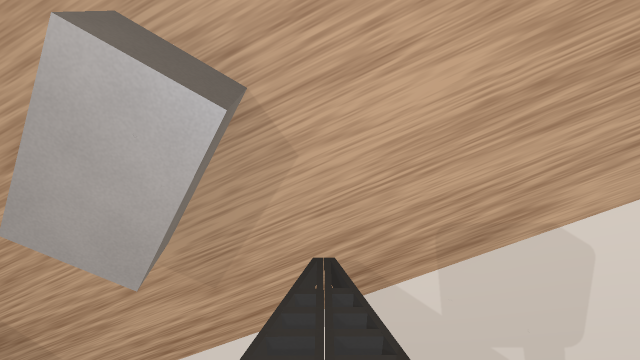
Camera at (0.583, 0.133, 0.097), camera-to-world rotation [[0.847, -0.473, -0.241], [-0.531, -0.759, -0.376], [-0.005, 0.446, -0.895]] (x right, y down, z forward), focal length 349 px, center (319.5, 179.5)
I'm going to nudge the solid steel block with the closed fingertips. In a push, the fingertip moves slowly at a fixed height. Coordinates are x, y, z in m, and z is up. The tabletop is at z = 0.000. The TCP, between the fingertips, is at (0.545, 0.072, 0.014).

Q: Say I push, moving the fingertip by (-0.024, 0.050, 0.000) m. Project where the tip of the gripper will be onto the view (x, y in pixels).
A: (149, 179)

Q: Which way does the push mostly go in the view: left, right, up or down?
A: left

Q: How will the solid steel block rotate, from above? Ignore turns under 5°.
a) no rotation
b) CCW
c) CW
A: a

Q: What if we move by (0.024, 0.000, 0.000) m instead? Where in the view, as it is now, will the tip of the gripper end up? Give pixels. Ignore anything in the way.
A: (395, 232)

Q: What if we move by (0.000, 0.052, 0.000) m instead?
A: (213, 128)

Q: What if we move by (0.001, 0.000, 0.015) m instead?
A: (328, 304)
